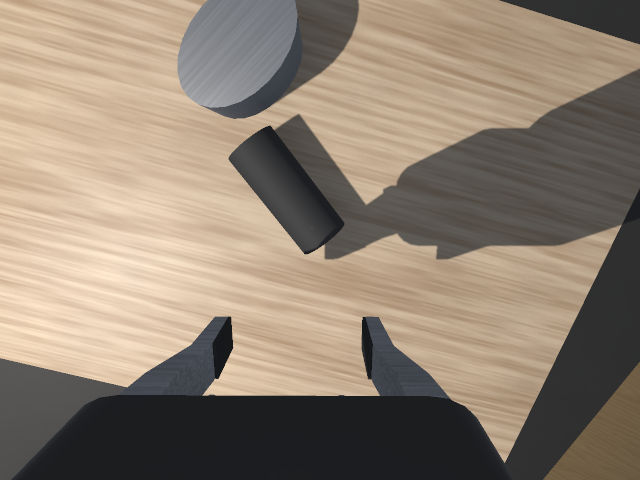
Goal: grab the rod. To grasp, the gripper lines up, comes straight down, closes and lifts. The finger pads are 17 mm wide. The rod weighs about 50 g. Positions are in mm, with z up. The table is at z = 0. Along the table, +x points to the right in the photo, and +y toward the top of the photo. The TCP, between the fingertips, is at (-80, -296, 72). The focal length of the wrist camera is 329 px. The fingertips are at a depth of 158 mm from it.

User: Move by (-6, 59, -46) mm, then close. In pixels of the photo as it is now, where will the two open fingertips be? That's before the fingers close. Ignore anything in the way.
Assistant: (237, 197) and (345, 197)

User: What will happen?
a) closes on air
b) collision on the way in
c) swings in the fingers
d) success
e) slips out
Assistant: e

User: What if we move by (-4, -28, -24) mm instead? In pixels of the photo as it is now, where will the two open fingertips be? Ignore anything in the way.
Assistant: (239, 355) and (347, 356)

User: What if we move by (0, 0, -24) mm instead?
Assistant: (243, 310) and (356, 310)

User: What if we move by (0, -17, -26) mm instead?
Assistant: (246, 336) and (355, 337)

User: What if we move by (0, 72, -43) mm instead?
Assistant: (244, 176) and (356, 176)
